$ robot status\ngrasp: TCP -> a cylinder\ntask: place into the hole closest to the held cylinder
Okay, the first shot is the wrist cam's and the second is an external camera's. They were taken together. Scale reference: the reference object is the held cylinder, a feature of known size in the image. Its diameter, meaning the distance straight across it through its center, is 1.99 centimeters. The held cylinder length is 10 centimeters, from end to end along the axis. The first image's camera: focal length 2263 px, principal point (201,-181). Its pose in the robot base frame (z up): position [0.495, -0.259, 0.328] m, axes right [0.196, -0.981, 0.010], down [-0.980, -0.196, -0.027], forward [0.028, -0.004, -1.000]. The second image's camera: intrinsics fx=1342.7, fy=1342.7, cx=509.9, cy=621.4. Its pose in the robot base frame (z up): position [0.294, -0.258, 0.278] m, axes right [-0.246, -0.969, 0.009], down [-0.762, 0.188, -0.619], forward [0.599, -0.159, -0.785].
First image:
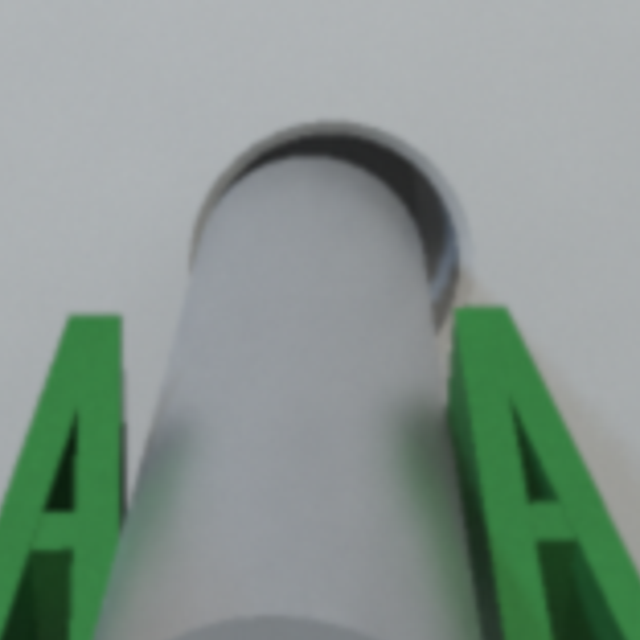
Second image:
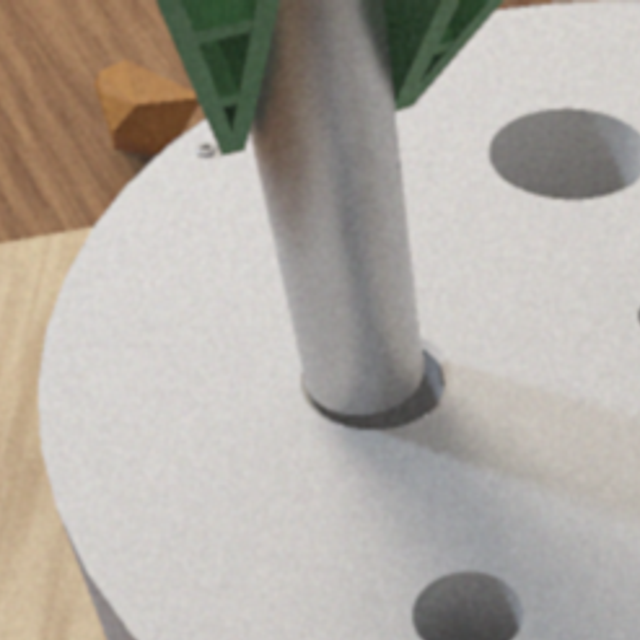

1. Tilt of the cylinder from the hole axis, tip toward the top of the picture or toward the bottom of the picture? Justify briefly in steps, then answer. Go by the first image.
Tip at (310,270)
50 mm back along its center line: (299,458)
If it were straight, that would be at (355,402)
The difference has a component of 57.1 px toward the bottom of the picture
At about 15.45 px/mm, that's 57.1 / 15.45 = 3.7 mm
Its back end leans asin(3.7 / 50) = 4° that way, so its tip points toward the top of the picture
Answer: Up
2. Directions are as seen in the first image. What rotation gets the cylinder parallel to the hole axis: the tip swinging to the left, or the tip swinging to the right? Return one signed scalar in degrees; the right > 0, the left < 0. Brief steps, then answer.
Tip at (310,270)
50 mm back along its center line: (299,458)
If it were straight, that would be at (355,402)
The difference has a component of 55.3 px to the left
At about 15.33 px/mm, that's 55.3 / 15.33 = 3.6 mm
Its back end leans asin(3.6 / 50) = 4° that way, so its tip points to the right
Answer: -4
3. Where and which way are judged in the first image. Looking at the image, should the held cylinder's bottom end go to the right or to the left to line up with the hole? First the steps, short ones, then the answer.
Tip at (310,270), hole at (331,264)
Gap along the axis ≈ 2.6 mm
Pushed straight in, it lands at (308,265)
Its miss has a component of 23.1 px to the left
Scale that way ≈ 11.31 px/mm
Offset = 23.1 / 11.31 = 2.0 mm
Answer: Right
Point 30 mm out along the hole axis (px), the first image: (358,331)
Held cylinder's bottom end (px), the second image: (363,369)
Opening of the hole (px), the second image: (376,377)
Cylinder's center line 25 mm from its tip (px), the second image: (344,252)
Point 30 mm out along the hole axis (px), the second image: (362,224)
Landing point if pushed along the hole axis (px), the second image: (364,381)
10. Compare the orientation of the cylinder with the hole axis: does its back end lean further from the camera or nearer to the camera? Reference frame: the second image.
Nearer
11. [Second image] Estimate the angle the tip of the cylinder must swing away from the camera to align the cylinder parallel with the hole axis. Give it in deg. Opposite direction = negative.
-5
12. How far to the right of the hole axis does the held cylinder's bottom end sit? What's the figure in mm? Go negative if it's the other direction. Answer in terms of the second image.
-1.9
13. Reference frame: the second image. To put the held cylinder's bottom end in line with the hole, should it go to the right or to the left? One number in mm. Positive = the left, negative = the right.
-1.9
